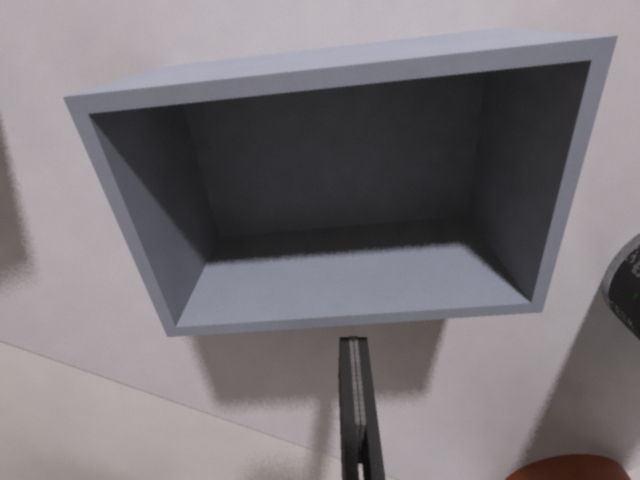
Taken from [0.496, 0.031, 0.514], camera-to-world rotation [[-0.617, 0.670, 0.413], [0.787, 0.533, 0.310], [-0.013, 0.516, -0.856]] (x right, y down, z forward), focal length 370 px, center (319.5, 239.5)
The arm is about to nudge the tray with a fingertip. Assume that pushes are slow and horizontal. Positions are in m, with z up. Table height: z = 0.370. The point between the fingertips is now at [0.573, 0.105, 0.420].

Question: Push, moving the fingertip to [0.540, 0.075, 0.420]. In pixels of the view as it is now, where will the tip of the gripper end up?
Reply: [347, 254]

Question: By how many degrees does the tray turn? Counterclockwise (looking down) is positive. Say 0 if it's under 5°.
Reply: 0

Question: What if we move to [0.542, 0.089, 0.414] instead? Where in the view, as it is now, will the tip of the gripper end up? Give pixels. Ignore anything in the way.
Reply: [375, 273]

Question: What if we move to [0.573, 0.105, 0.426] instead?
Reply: [353, 371]

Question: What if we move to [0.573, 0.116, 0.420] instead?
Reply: [374, 368]

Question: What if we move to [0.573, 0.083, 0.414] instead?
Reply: [305, 318]

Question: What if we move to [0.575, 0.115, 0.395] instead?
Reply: [363, 325]

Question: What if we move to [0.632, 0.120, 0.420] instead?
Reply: [291, 444]
